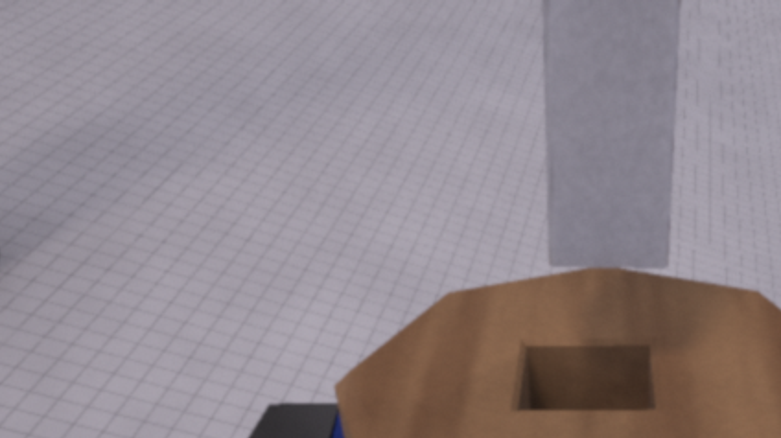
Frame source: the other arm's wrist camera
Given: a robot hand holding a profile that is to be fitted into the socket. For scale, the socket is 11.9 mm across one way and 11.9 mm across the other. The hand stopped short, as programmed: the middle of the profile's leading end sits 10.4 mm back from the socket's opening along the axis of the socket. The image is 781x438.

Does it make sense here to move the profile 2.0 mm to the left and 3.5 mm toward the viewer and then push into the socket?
No. Swing the profile's back end 4.2° toward the viewer, pivoting on its tip. Then make that move, and guide it straight in.
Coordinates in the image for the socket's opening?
(587, 372)
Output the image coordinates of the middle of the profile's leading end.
(609, 248)
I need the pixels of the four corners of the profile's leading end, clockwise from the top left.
(554, 229), (663, 231), (669, 268), (547, 266)
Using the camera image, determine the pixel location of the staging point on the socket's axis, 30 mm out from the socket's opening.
(580, 10)
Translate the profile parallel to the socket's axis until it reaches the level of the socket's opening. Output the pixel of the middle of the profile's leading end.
(609, 352)
